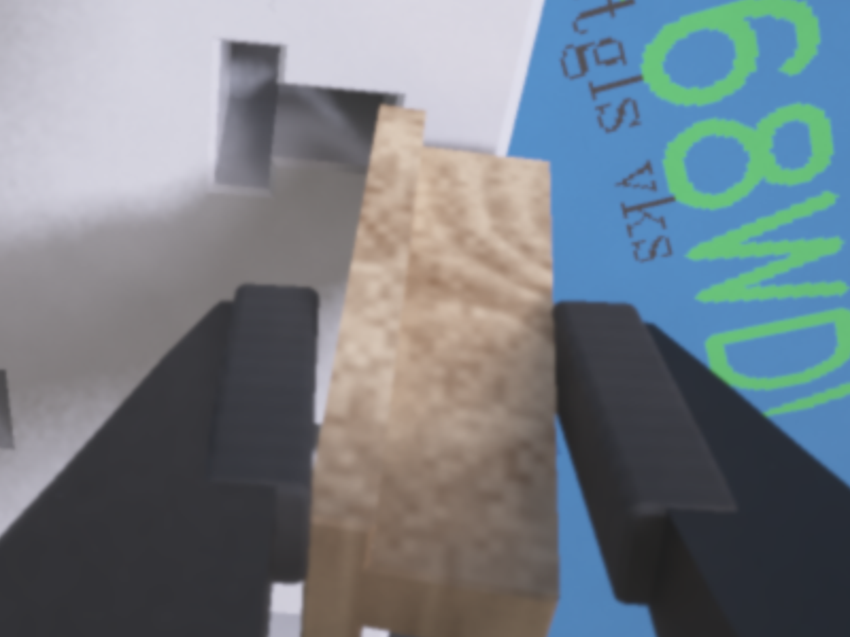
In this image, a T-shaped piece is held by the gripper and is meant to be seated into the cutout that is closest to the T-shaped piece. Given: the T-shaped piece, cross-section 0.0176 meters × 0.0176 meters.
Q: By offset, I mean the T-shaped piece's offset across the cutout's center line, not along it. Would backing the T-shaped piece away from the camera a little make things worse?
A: Yes
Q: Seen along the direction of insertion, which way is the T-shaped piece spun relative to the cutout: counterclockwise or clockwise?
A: It's spun counterclockwise.
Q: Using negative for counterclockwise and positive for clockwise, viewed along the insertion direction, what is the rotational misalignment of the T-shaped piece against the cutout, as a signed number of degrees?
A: -3°
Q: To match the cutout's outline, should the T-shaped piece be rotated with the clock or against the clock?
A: with
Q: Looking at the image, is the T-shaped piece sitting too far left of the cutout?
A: No
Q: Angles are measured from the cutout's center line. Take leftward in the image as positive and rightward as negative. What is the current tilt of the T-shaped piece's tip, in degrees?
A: -7°
